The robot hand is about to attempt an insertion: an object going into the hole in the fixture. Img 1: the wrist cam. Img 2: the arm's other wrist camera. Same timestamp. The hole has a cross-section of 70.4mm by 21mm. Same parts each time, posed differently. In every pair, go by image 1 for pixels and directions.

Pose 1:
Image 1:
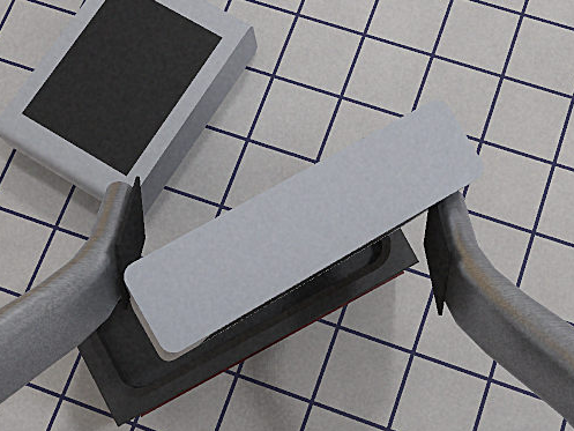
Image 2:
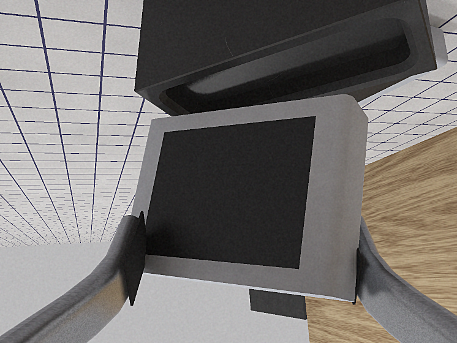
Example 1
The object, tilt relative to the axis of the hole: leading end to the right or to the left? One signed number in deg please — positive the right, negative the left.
-8
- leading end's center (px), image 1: (275, 258)

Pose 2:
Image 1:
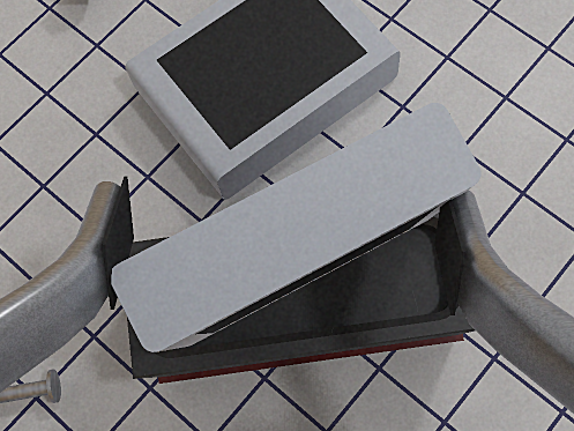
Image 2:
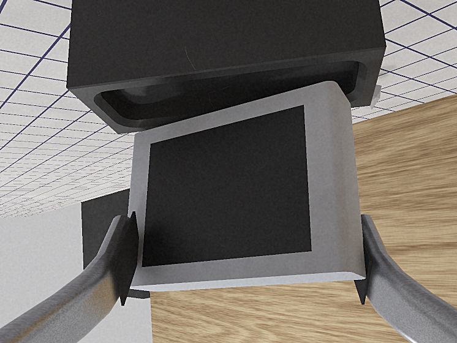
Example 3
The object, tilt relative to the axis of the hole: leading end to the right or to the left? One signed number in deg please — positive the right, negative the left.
-3
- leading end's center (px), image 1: (294, 249)

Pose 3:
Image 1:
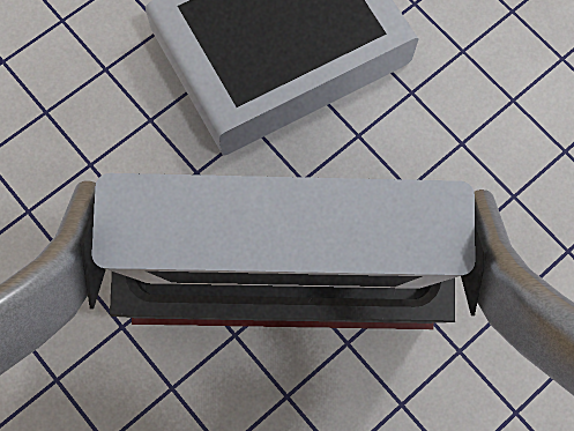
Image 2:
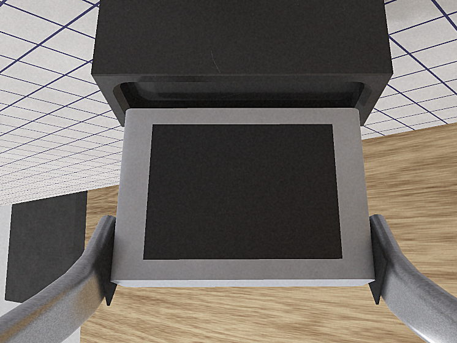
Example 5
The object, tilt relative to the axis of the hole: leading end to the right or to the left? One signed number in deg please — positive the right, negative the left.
0
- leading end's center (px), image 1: (284, 249)

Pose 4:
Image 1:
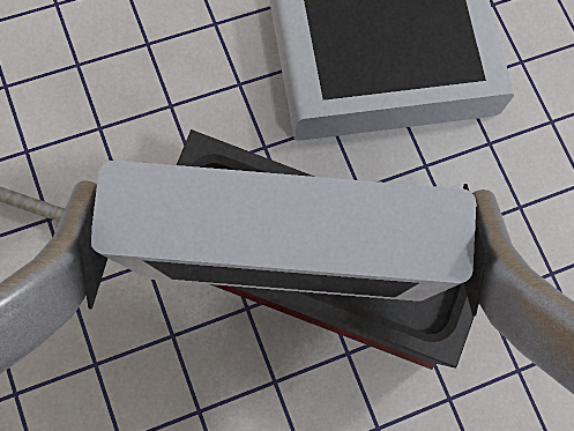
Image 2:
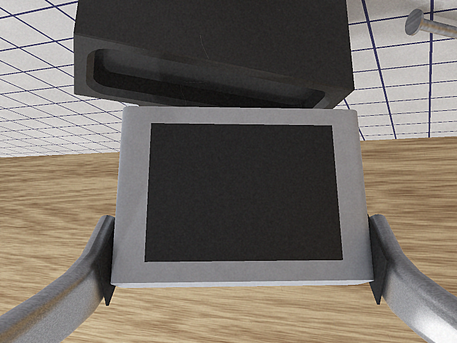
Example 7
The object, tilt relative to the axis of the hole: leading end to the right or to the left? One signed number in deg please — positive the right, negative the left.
+1
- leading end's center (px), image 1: (287, 254)

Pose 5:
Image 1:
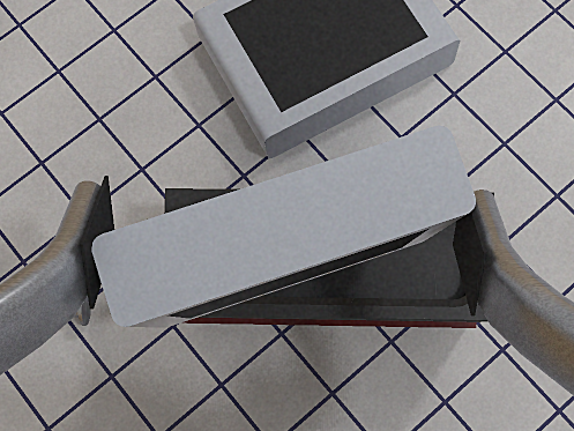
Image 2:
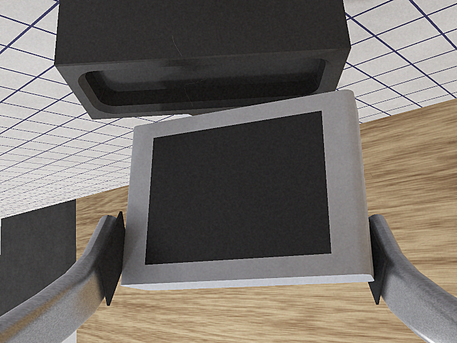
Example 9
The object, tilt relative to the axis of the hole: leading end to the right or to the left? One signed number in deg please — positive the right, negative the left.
-4
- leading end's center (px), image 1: (285, 249)

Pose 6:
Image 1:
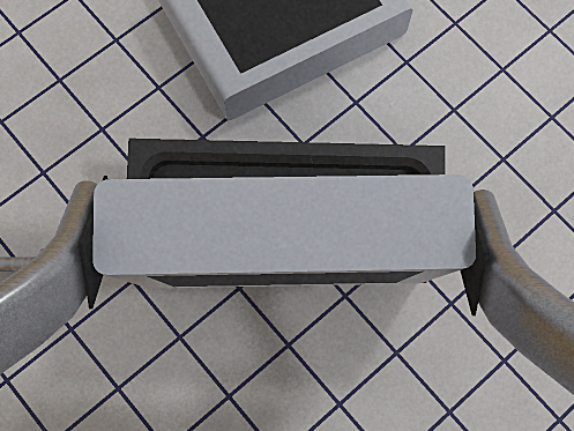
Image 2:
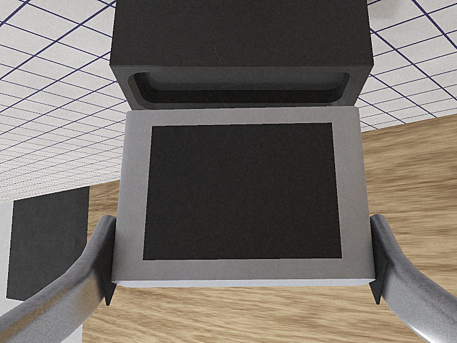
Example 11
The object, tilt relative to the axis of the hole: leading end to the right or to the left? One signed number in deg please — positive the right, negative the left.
0
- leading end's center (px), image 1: (284, 249)
